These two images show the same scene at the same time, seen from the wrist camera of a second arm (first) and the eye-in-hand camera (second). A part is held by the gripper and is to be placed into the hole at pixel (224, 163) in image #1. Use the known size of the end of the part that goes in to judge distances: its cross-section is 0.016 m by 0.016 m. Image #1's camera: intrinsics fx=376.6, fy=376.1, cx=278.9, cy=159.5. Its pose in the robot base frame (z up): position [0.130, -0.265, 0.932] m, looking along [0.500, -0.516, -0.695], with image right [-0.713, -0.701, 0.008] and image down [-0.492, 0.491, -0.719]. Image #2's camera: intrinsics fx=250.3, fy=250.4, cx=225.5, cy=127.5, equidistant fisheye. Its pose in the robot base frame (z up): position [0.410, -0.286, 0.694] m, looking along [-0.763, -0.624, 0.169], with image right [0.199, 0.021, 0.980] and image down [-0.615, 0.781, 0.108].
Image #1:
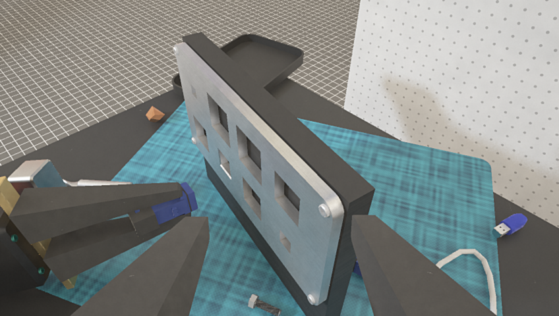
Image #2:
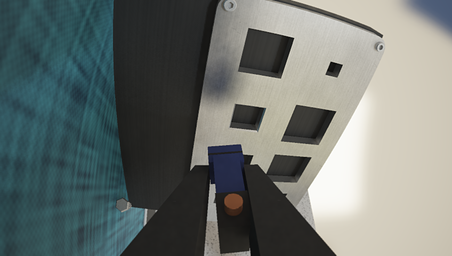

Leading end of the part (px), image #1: (192, 194)
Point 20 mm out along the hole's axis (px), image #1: (200, 173)
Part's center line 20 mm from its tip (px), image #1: (166, 205)
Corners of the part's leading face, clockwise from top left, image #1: (186, 182), (194, 191), (198, 207), (190, 197)
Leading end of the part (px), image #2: (224, 156)
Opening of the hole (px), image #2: (246, 118)
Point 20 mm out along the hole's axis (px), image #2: (251, 141)
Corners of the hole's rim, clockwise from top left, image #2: (235, 105), (264, 108), (256, 131), (229, 128)
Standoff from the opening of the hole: 30.0 mm
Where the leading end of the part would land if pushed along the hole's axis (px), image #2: (221, 119)
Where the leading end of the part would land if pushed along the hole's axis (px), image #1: (227, 179)

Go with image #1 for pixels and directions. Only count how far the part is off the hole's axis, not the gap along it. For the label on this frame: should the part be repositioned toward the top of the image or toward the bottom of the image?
Top

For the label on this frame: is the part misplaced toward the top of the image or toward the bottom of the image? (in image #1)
Bottom

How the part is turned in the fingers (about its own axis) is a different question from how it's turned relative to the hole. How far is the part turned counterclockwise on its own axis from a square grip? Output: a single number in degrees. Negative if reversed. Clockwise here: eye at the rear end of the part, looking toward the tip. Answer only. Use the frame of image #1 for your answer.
0

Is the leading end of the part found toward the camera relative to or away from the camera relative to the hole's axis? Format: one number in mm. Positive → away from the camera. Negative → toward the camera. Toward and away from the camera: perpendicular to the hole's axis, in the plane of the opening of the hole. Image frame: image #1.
8.9

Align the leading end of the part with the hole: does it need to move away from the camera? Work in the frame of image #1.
No

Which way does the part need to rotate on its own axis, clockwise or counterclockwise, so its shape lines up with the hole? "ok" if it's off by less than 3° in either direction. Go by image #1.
Clockwise

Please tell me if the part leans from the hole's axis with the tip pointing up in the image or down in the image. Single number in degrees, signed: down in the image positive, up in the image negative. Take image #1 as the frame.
1
